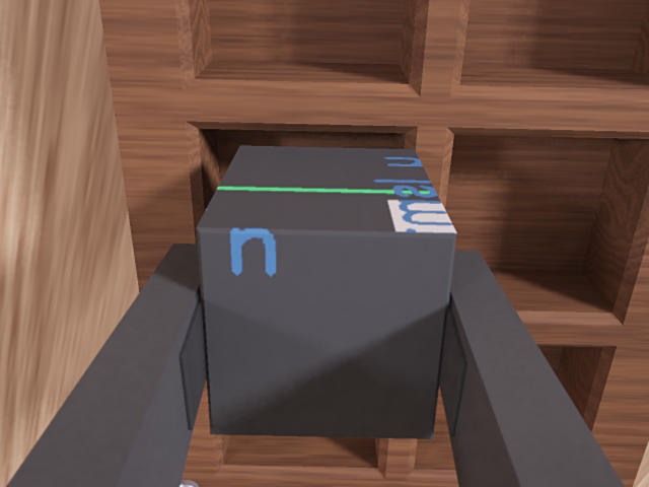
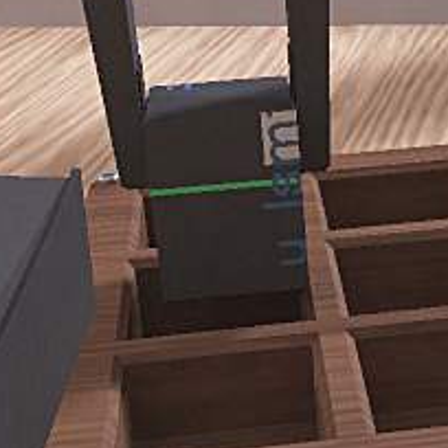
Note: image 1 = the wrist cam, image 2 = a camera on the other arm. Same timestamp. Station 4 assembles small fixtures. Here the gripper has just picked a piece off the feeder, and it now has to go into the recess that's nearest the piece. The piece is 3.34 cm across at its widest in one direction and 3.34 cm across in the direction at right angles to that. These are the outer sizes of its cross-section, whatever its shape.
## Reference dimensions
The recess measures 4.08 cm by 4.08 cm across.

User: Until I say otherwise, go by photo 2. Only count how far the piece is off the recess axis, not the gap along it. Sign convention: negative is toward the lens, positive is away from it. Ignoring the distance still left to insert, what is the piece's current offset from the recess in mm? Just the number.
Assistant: 2
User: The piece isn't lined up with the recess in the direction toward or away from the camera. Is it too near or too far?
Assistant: Too far
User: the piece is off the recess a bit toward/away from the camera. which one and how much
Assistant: away, 2 mm
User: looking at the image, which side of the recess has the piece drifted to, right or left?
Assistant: right
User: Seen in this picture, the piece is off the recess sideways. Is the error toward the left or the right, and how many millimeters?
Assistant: Toward the right, 5 mm
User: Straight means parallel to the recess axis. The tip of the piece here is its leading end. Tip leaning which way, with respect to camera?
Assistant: Toward the camera.
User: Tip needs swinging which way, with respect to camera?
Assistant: Away from the camera.
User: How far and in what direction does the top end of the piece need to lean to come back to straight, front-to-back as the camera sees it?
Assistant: 4° toward the camera
